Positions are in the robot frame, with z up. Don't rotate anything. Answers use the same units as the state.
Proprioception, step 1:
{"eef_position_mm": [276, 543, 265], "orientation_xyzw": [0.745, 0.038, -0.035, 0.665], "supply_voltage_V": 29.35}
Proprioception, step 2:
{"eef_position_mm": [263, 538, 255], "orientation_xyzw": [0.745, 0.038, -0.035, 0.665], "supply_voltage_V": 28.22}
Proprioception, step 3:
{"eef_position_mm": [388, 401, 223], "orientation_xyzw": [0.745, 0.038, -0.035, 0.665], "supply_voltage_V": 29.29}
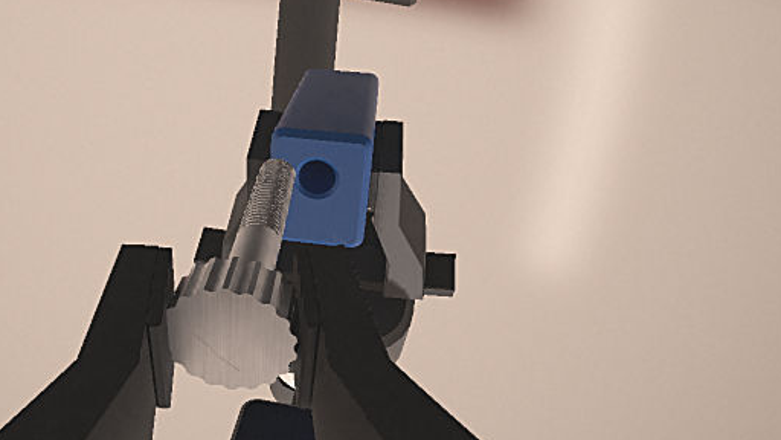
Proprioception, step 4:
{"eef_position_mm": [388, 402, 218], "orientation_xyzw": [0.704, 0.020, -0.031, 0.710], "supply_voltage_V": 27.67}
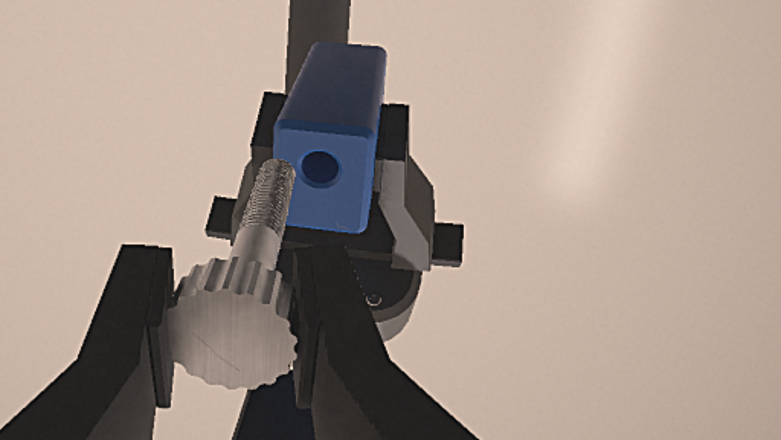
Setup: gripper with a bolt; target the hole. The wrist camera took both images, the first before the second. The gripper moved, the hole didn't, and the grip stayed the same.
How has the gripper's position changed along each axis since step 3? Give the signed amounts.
[0, 1, -5]
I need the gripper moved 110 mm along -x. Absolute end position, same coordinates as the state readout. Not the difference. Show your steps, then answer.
Now at [388, 402, 218]
Move by [-110, 0, 0]
x: 388 - 110 = 278
y: 402 + 0 = 402
z: 218 + 0 = 218
Answer: [278, 402, 218]
